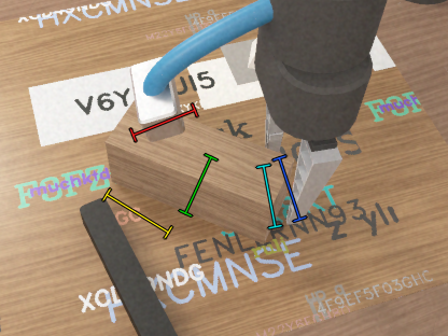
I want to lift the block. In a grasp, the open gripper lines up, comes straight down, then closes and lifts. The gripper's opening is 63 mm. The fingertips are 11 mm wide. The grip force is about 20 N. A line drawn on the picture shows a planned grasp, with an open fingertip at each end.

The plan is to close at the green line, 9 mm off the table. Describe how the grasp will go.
It's held firmly, and lifts cleanly.
